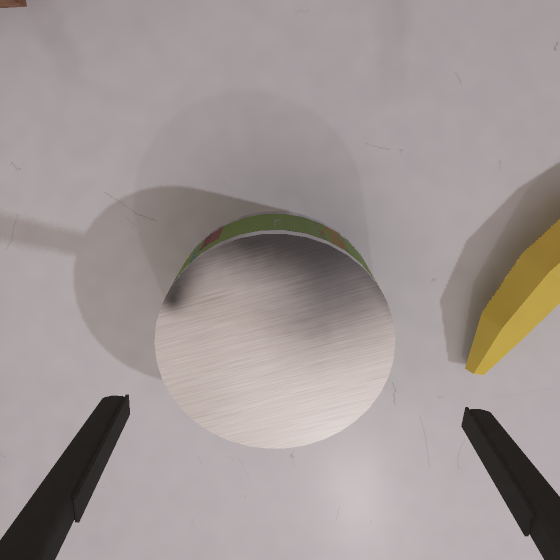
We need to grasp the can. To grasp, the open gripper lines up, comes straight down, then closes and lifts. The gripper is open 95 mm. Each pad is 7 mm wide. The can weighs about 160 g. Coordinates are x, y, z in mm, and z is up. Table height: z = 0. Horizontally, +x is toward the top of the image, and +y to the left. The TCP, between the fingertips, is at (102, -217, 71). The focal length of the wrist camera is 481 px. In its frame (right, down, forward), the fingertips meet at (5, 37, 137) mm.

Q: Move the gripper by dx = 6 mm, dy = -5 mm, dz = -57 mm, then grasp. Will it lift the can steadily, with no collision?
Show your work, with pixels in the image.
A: Open fingertips: (181, 306) and (423, 316)
Their height above the table: 13 mm
Way in: a finger hits the can at (168, 321).
Answer: No.

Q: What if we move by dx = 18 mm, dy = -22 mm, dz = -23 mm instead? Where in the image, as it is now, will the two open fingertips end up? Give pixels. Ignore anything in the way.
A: (215, 312) and (512, 325)

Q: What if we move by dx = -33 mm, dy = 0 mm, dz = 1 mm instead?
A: (140, 498) and (449, 508)

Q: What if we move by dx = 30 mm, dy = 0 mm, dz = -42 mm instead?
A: (155, 257) and (429, 269)
